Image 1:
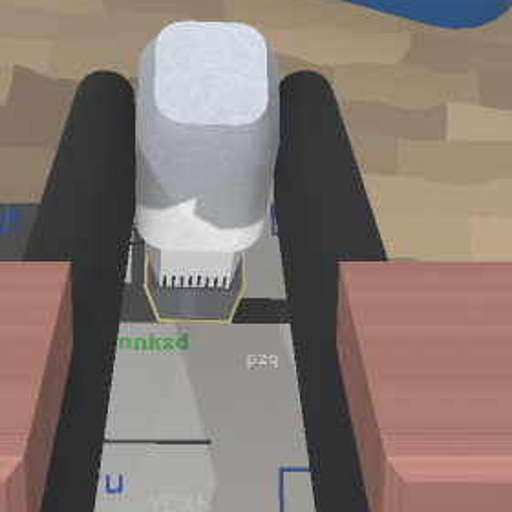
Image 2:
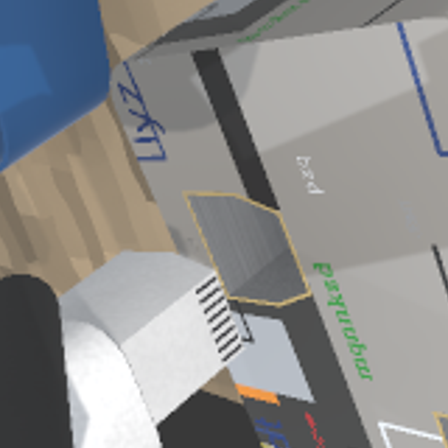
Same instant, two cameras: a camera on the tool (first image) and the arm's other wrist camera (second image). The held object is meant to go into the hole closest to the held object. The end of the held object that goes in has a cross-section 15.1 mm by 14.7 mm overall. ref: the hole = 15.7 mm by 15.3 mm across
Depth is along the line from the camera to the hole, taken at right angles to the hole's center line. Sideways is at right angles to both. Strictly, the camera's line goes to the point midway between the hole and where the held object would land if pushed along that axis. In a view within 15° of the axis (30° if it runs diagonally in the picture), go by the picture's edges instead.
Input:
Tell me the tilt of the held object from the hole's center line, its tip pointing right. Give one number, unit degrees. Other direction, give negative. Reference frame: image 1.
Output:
-3
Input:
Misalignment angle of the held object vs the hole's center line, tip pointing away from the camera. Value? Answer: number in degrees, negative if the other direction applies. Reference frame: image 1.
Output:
5
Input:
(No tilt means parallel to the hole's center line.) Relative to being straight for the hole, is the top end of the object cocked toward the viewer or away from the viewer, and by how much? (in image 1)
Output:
Toward the viewer, 5°
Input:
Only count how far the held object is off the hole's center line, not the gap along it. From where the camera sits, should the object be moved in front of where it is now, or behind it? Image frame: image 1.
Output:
behind
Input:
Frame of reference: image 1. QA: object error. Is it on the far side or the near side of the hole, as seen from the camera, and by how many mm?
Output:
Near side, 1.1 mm
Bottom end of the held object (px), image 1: (194, 244)
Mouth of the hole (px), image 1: (194, 278)
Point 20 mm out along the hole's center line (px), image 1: (193, 212)
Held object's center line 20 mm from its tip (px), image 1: (200, 181)
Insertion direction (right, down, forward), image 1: [0.00, 0.61, 0.79]
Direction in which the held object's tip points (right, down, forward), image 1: [-0.05, 0.54, 0.84]
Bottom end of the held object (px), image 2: (186, 305)
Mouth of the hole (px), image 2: (248, 250)
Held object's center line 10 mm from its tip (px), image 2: (130, 349)
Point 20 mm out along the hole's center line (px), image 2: (137, 339)
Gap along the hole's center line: 12.5 mm
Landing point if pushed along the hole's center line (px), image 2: (254, 250)
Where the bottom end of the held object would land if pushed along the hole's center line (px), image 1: (194, 284)
